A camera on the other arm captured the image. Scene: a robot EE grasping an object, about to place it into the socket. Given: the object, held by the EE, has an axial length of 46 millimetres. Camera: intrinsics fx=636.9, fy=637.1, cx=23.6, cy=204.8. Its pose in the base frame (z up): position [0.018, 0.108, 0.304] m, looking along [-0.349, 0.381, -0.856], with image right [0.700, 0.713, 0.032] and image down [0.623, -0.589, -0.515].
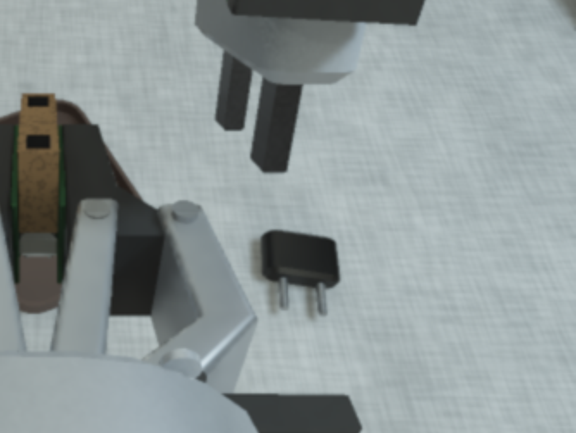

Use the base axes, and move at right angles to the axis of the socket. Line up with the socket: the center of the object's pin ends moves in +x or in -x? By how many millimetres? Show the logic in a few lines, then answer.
Move right ≈ -39.6 mm, along [0.80, 0.59, 0.13]
Move away from the camera ≈ 9.4 mm, along [-0.47, 0.74, -0.47]
x: -39.6 × 0.8 + 9.4 × -0.47 = -36.1 mm
So: -x, 36.1 mm

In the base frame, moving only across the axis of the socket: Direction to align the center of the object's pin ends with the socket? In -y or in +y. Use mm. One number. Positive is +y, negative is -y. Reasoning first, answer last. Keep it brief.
Move right ≈ -39.6 mm, along [0.80, 0.59, 0.13]
Move away from the camera ≈ 9.4 mm, along [-0.47, 0.74, -0.47]
y: -39.6 × 0.59 + 9.4 × 0.74 = -16.4 mm
So: -16.4

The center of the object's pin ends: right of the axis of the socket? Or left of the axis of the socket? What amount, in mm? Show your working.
Tip at [246, 145], socket at [38, 119]
Gap along the axis ≈ 1.3 mm
Pushed straight in, it lands at [245, 151]
Its miss has a component of 208.1 px right
Scale that way ≈ 5.25 px/mm
Offset = 208.1 / 5.25 = 39.6 mm
So: right, 39.6 mm

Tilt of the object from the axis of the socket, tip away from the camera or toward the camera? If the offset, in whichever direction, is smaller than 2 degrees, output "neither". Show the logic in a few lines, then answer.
If it were straight, the object would be seen about 67° from end-on
It's seen about 72° from end-on
Its tail end leans 72 - 67 = 5° away from the camera, so its tip points toward the camera
So: toward

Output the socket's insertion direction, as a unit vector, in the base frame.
[0.38, -0.32, -0.87]

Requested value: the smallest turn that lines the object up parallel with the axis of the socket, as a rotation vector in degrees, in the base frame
[4, 3, 0]

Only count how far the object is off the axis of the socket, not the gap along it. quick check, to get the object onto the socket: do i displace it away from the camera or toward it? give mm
away from the camera, 9.4 mm

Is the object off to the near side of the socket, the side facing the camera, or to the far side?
near

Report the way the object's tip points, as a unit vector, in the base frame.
[0.42, -0.37, -0.83]

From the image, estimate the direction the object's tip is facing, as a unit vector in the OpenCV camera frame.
[0.00, 0.91, 0.42]

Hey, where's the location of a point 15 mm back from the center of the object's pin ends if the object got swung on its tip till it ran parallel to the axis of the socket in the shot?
[260, 64]
